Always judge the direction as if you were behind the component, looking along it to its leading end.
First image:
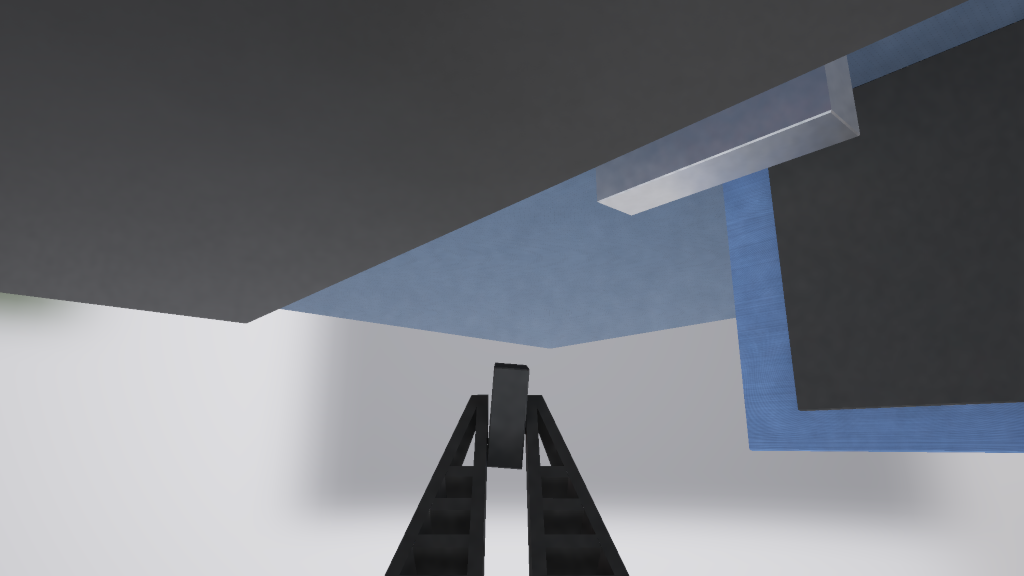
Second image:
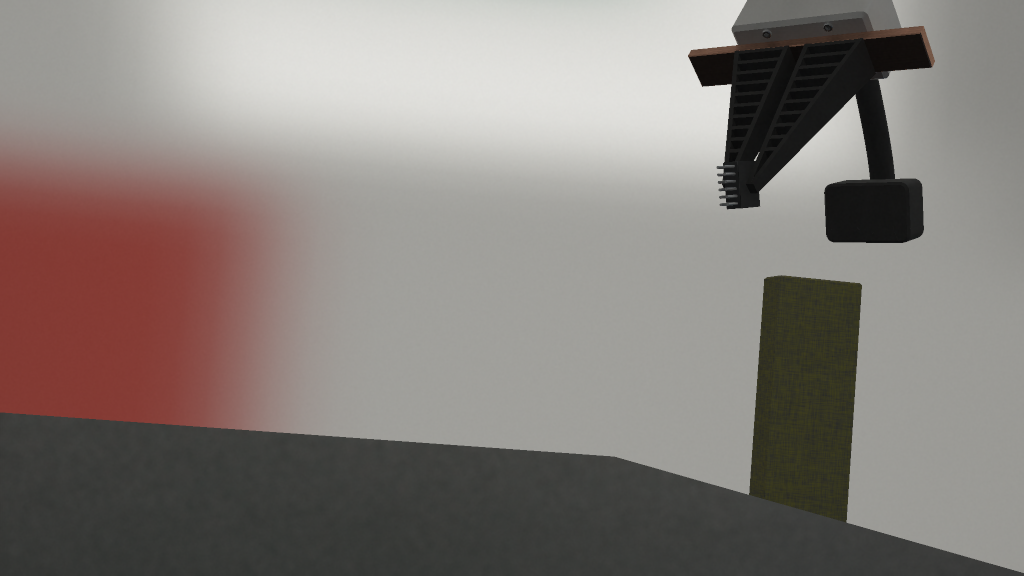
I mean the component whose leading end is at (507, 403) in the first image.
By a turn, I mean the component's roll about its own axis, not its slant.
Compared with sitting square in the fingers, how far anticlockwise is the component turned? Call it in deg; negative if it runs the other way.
-4
